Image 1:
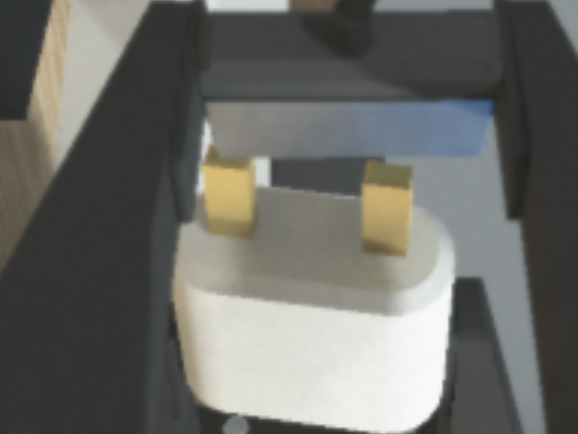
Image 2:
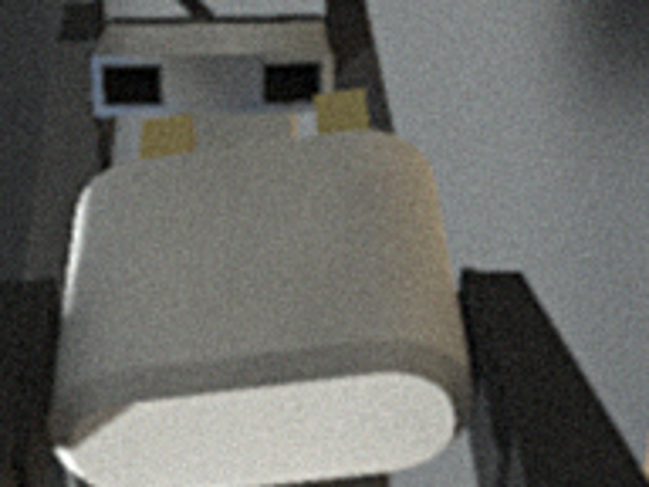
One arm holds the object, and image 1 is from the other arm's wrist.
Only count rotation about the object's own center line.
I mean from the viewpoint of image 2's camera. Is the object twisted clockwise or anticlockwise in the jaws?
Anticlockwise
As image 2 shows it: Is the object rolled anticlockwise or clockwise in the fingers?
Anticlockwise
